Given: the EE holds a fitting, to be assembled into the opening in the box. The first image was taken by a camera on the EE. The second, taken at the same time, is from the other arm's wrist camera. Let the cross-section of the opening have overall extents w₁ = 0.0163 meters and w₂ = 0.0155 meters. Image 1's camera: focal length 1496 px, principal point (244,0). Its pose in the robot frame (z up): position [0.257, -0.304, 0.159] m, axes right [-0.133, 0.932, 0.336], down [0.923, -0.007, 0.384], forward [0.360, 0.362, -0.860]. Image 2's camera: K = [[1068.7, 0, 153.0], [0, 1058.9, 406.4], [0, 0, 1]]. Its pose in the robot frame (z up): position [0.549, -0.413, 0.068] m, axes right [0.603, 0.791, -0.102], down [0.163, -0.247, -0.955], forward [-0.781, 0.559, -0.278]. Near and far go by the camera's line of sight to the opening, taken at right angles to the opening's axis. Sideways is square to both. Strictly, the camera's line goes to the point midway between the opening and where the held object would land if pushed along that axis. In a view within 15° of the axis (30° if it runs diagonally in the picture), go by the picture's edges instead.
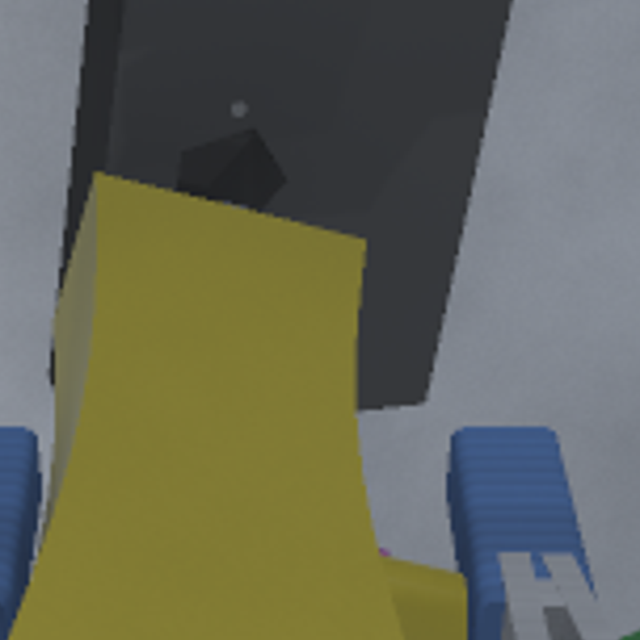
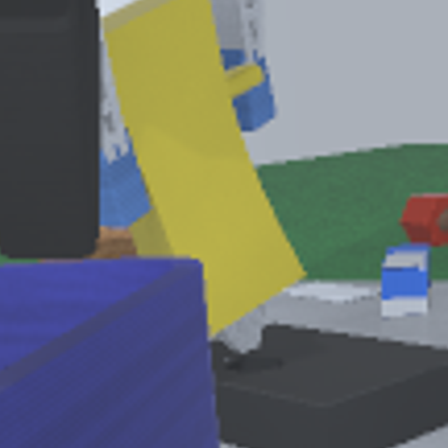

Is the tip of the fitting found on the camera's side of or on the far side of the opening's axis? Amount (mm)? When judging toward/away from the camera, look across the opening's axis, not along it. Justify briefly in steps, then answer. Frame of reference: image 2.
Image 2: tip at (247,345), opening at (255,364)
Image 1: tip at (210,224), opening at (227,183)
Let g be the gap along the axis, d the offset away from image 2's camera, and s the offset to the right in image 2
s ≈ -1.7 mm
In image 2 it looks 5.0 mm out along the axis: 0.97 g + 0.25 d = 5.0
In image 1 it looks -4.7 mm across the axis (right is positive): 0.98 d + 0.21 s = -4.7
Solving: g = 6.3 mm, d = -4.4 mm
Answer: 4.4 mm to the camera's side
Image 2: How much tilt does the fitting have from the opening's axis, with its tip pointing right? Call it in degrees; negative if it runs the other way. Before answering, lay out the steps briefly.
Tip at (247,345)
50 mm back along its center line: (177,163)
If it were straight, that would be at (231,142)
The difference has a component of 53.6 px left
At about 4.3 px/mm, that's 53.6 / 4.3 = 12.5 mm
Its tail end leans asin(12.5 / 50) = 14° that way, so its tip points right
Answer: 14
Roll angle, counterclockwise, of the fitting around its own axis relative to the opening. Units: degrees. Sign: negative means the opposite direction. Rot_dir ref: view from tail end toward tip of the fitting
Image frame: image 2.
-8
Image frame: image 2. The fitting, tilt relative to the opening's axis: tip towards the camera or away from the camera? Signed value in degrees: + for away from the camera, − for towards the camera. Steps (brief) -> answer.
If it were straight, the fitting would be seen about 77° from end-on
It's seen about 64° from end-on
Its tail end leans 77 - 64 = 13° towards the camera, so its tip points away from the camera
Answer: 13
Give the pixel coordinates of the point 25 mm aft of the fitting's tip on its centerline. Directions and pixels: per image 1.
(205,339)
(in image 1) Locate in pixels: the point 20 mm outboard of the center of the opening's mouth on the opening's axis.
(282,265)
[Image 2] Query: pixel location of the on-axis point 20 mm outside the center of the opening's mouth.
(249,288)
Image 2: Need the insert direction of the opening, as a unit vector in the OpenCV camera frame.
[0.10, 0.96, 0.28]
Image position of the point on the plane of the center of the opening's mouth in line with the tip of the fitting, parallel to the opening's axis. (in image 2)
(249,369)
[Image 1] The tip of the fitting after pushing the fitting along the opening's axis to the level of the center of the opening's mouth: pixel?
(195,200)
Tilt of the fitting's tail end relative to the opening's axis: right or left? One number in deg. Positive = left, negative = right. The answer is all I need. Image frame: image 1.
16
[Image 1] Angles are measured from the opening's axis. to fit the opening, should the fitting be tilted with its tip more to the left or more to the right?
left
